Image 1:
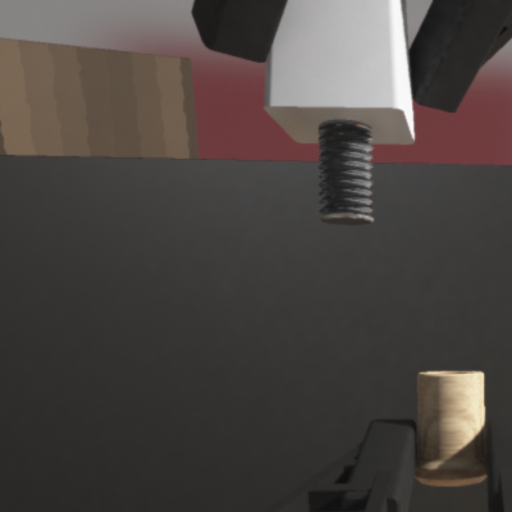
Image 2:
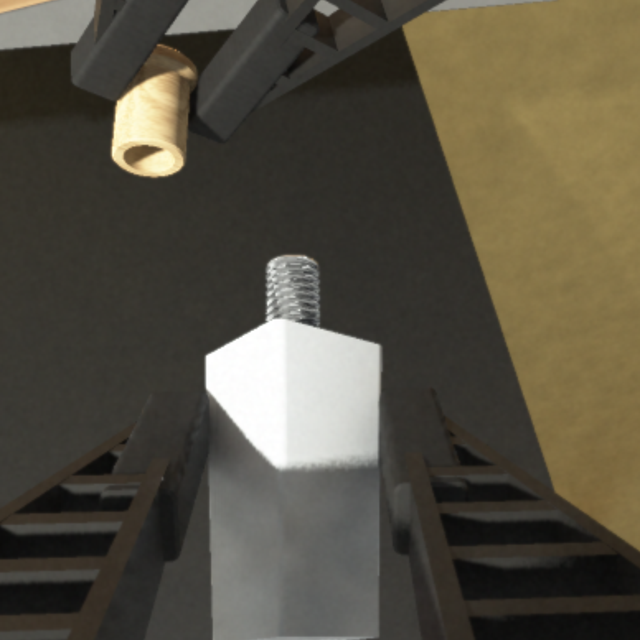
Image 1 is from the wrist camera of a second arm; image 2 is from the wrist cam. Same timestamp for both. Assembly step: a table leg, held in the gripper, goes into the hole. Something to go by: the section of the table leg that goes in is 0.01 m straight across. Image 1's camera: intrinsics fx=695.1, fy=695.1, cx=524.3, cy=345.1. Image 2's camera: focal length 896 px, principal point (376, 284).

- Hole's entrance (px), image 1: (450, 372)
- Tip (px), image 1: (347, 221)
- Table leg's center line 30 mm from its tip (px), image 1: (344, 56)
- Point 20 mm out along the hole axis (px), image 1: (449, 283)
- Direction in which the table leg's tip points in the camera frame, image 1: [0.01, 1.00, 0.03]
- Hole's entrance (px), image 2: (148, 159)
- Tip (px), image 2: (292, 265)
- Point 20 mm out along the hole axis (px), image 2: (141, 245)
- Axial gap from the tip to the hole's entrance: 29.4 mm
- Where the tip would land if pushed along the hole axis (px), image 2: (293, 132)
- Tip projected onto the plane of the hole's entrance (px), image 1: (348, 381)

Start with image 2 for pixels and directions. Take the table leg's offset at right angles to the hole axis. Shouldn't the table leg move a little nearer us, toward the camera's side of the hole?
No

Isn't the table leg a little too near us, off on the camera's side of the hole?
Yes

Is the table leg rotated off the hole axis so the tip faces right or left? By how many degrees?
0 degrees

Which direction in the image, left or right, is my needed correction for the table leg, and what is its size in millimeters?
Left, 28.6 mm

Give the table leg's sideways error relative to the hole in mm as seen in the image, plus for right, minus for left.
+28.6 mm

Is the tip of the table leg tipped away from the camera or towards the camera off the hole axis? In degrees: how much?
Away, 1 degree

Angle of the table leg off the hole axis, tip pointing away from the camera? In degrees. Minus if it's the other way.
1
